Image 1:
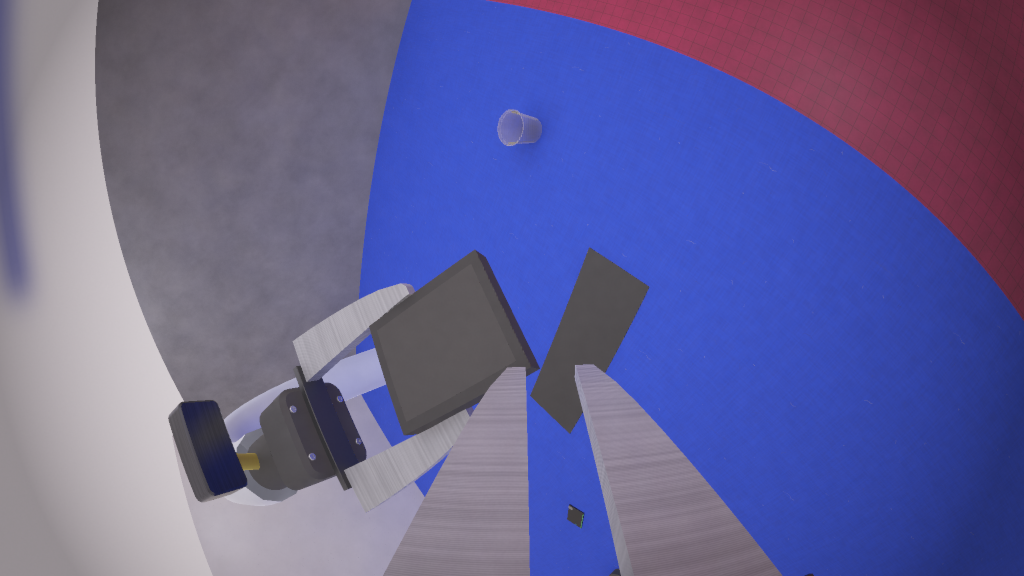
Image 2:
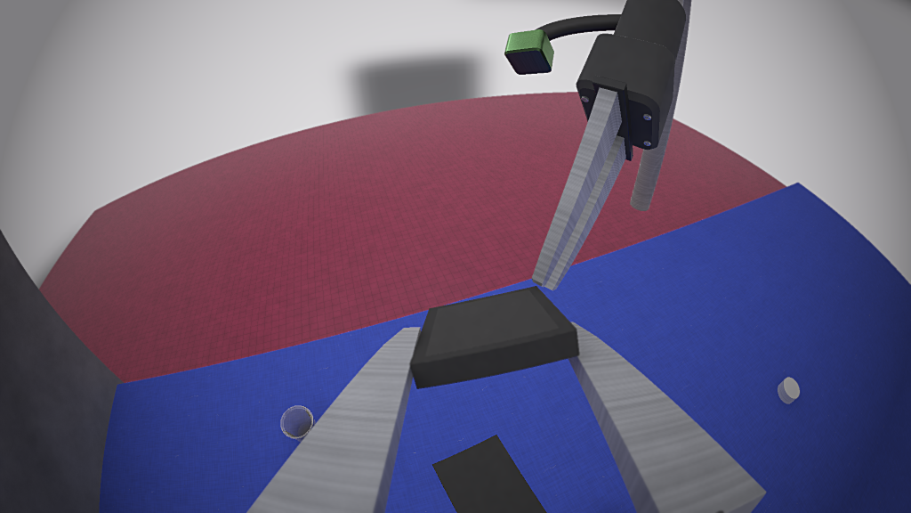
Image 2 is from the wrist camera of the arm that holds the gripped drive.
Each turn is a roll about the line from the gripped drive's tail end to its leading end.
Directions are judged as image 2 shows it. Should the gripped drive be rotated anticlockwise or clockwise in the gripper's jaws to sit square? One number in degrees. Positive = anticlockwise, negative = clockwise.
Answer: -10.6
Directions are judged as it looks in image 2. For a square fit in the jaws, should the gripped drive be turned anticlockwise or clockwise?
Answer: clockwise
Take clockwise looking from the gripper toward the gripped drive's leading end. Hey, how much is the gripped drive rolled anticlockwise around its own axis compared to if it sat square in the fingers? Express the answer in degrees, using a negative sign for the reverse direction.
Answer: +10.6
